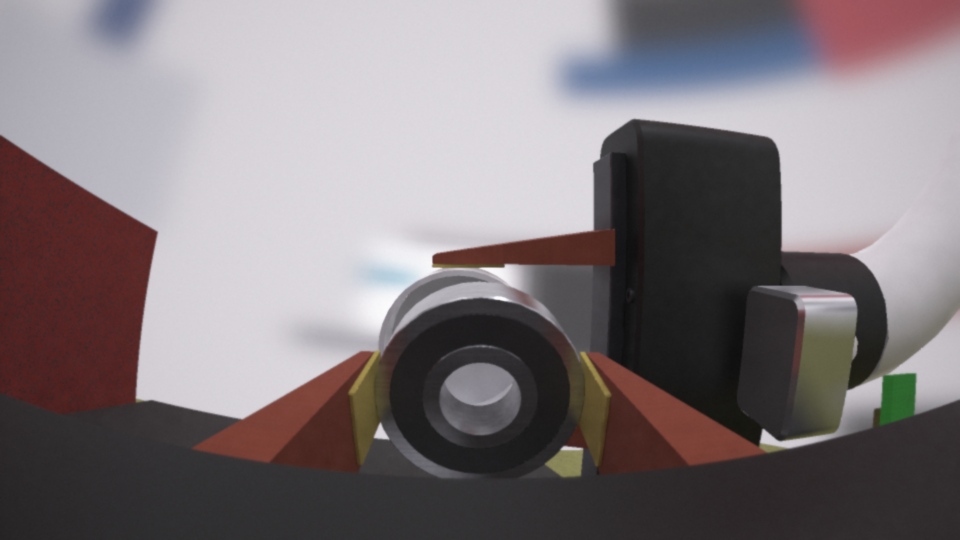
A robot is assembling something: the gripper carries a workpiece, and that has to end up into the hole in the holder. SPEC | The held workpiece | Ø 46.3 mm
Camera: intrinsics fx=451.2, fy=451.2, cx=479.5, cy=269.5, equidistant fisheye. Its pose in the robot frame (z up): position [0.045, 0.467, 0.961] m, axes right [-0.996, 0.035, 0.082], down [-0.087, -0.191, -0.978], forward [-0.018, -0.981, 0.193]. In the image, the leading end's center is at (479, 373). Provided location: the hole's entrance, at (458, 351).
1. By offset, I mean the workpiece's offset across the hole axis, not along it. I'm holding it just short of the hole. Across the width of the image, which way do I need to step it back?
To the left.
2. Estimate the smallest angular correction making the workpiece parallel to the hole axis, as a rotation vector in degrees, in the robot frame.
[6, 0, -1]
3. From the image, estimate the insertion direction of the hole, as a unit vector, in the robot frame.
[0.00, -0.97, 0.25]
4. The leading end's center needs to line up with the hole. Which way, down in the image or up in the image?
Down
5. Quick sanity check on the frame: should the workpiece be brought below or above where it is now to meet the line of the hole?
Below
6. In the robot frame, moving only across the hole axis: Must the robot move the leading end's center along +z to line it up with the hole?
No
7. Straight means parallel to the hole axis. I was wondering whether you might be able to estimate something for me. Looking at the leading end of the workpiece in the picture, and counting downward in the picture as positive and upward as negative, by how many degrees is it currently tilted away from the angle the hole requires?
-6°
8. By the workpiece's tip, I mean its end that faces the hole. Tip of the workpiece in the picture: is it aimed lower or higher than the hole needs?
higher
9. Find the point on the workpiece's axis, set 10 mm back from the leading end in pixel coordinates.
(479, 391)
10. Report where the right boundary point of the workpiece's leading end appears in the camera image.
(571, 371)
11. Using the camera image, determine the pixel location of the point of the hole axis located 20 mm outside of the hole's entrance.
(456, 369)
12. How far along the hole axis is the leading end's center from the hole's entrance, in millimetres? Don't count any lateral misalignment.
Hard to tell when looking along the axis: about 19 to 34 mm. A look from the side would help.
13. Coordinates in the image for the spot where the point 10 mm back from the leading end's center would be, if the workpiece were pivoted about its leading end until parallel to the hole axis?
(479, 386)
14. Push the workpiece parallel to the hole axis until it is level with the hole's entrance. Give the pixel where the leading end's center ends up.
(478, 346)
